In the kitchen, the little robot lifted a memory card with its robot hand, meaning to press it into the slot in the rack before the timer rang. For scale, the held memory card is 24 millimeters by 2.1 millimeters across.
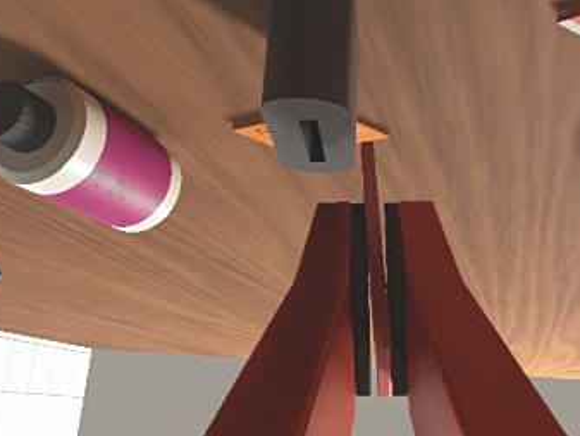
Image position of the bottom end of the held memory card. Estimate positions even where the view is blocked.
[368, 175]

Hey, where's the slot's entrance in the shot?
[313, 142]

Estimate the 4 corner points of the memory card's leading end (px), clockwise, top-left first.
[360, 141], [373, 140], [374, 206], [363, 207]

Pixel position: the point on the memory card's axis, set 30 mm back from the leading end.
[383, 360]

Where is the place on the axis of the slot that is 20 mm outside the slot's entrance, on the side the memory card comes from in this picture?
[305, 263]

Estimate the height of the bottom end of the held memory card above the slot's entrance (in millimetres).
4.4 mm

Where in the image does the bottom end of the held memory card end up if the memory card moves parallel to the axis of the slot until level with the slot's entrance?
[368, 150]

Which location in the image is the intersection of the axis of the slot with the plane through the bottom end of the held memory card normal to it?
[311, 167]

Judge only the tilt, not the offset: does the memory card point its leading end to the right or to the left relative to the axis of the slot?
Left

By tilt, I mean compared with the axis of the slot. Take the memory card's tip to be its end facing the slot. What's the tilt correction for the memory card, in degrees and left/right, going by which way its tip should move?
5.6° right

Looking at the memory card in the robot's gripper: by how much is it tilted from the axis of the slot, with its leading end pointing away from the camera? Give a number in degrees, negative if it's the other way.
+13.2

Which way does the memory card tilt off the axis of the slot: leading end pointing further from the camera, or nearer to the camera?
Further

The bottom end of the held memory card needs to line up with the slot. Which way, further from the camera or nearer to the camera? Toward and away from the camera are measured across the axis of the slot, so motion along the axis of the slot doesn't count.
Nearer

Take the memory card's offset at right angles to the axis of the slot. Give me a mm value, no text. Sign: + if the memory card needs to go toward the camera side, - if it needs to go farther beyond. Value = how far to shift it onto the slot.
3.0
